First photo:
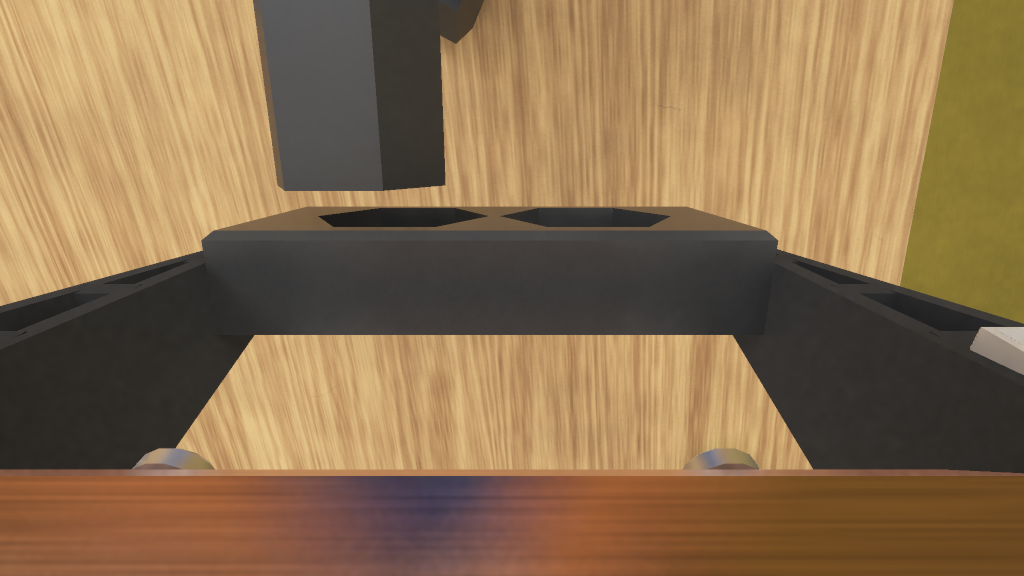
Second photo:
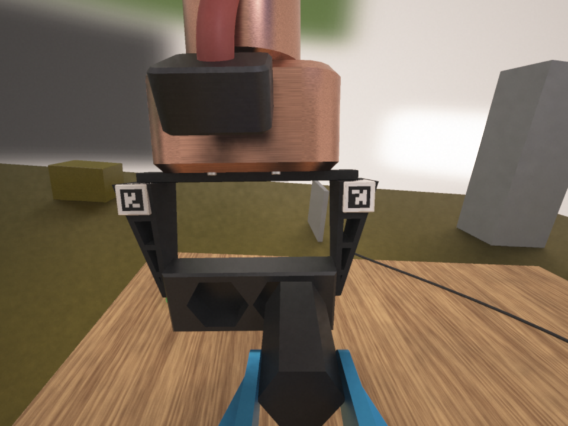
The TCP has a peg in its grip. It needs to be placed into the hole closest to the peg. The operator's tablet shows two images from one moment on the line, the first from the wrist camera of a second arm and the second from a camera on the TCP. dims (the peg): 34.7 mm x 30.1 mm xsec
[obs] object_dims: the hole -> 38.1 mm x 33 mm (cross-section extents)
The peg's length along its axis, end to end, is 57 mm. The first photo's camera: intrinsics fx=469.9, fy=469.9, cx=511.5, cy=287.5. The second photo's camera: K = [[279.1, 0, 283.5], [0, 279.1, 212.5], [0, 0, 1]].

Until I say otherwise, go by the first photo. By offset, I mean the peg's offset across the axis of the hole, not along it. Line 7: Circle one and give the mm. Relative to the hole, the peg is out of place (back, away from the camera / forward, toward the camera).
Forward, toward the camera, 4 mm
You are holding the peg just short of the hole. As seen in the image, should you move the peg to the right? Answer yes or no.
Yes
